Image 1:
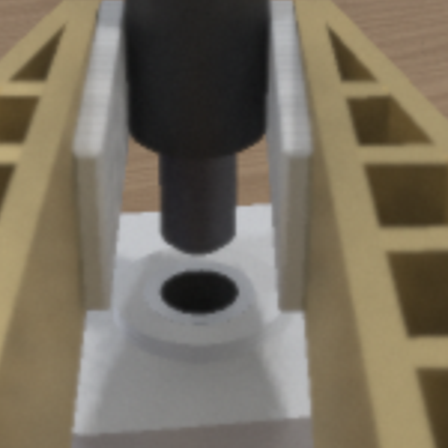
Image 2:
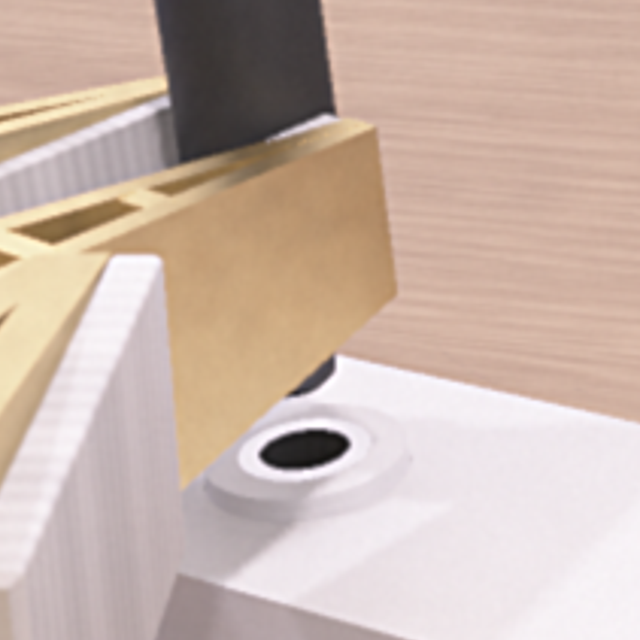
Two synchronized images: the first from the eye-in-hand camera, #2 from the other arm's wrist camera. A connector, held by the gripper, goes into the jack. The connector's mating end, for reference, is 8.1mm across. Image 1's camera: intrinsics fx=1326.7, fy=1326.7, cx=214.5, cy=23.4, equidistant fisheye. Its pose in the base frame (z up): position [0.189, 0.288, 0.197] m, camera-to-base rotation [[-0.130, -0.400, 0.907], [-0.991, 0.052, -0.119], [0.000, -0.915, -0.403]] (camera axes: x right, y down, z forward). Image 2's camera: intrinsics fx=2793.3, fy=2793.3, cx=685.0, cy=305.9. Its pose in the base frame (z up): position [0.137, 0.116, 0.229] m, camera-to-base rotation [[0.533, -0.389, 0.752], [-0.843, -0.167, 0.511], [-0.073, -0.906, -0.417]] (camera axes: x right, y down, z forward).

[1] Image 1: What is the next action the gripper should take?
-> It's lined up and straight, so guide it straight in.
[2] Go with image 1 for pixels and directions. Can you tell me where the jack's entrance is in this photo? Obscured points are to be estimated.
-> [199, 292]
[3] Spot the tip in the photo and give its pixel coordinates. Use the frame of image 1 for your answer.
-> [198, 240]
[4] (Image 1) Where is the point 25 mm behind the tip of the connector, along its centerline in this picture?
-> [196, 25]
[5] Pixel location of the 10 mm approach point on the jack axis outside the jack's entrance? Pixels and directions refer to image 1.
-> [198, 214]
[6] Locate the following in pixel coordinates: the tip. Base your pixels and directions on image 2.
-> [294, 384]
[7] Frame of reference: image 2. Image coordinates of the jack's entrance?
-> [304, 449]
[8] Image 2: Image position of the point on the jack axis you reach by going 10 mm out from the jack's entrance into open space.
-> [290, 351]
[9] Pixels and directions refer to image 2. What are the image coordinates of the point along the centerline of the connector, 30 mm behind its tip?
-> [248, 73]
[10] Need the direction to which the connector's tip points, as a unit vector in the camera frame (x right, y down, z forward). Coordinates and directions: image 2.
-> [0.07, 0.91, 0.42]
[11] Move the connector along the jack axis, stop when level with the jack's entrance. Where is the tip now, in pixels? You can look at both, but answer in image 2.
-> [304, 449]
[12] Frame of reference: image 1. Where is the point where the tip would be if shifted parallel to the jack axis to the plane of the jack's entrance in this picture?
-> [198, 292]
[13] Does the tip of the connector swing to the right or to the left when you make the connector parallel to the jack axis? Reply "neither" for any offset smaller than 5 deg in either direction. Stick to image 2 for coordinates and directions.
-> neither
